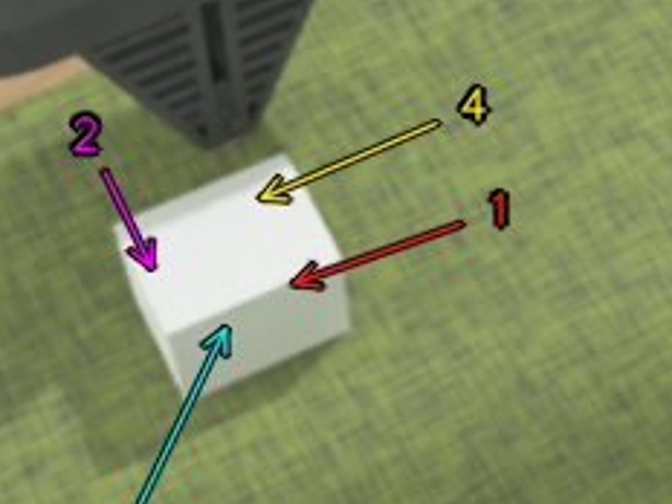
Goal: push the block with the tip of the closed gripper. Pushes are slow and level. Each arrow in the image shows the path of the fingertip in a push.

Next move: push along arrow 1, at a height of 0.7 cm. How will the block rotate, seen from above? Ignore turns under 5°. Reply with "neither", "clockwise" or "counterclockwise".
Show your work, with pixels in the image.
The push goes from (461, 224) to (295, 283).
In the image, it goes mostly left.
The center of mass is at (235, 279). Projected to the push's height, it's at (240, 301).
The push's line passes through the center of mass.
Pushing left, through the center of mass, slides it with almost no turn.
Answer: neither
